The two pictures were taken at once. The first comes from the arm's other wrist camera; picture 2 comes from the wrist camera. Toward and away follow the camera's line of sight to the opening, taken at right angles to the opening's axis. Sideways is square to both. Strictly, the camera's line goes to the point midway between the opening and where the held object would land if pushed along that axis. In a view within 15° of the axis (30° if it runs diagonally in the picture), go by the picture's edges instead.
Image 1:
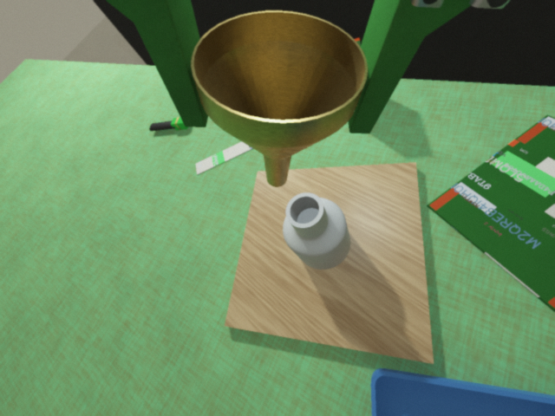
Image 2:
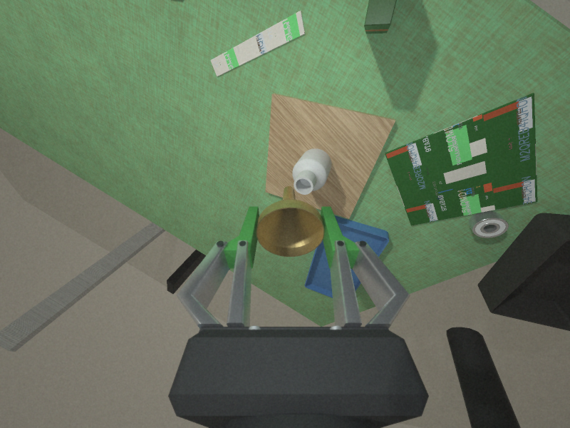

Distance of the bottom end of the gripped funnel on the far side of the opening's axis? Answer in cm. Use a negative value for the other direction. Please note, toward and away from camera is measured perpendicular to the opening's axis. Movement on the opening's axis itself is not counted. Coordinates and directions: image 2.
-0.31

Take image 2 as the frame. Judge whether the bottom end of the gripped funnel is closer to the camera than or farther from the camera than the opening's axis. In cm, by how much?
0.31 cm closer

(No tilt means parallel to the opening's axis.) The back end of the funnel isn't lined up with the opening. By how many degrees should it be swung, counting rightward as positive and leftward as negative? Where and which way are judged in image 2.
-18°

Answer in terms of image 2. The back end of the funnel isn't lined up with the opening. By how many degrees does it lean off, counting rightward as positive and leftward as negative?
+18°

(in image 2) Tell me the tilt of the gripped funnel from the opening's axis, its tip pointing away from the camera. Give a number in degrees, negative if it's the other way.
9

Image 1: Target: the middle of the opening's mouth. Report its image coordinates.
(304, 209)

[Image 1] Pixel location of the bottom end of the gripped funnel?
(276, 178)

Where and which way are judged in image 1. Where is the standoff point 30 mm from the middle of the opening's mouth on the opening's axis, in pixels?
(291, 185)

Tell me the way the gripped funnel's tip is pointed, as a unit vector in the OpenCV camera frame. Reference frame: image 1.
[-0.04, 0.45, 0.89]

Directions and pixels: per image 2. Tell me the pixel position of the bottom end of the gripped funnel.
(288, 190)

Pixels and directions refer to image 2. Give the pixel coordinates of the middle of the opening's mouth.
(303, 185)

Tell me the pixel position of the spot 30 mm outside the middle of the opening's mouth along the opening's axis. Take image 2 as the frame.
(295, 198)

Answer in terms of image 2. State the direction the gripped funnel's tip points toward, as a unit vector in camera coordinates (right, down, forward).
[0.00, -0.62, 0.79]

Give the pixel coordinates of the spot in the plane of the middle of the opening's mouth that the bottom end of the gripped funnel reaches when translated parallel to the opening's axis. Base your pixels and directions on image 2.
(296, 179)

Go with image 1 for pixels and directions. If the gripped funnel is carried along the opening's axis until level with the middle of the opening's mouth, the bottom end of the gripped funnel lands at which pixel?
(290, 200)

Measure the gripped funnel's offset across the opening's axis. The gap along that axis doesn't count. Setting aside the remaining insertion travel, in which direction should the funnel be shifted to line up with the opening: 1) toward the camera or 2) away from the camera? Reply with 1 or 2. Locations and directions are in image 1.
1
